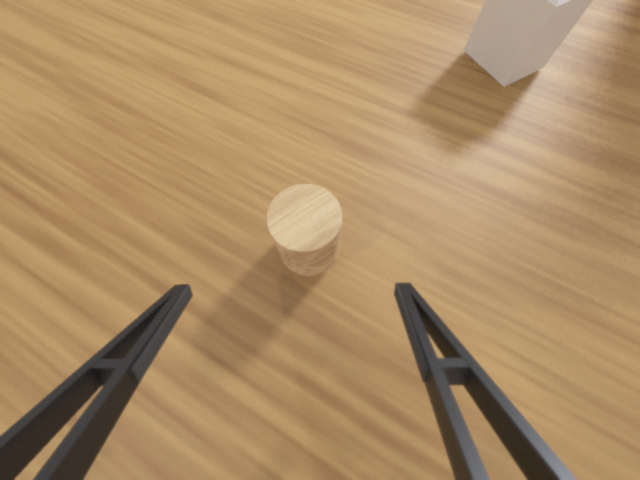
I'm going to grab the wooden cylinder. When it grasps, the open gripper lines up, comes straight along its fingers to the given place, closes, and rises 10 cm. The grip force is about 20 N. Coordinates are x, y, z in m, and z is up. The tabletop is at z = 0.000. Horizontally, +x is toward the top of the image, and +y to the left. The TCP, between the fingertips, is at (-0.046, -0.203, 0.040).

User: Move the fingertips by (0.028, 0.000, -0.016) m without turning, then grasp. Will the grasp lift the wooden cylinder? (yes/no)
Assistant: yes
